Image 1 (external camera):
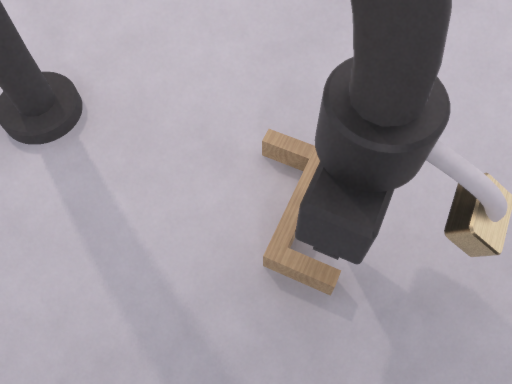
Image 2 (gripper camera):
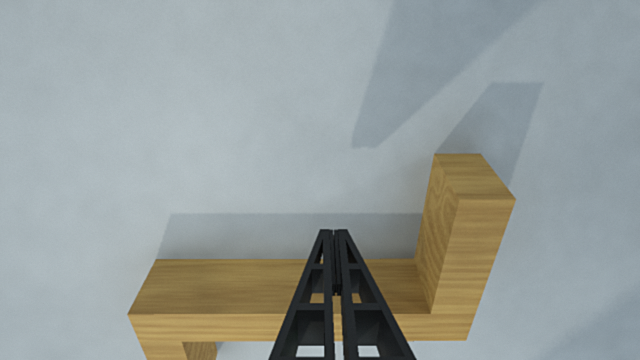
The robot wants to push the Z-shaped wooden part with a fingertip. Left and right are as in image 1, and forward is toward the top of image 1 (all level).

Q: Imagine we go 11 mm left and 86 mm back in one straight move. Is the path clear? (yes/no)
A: no
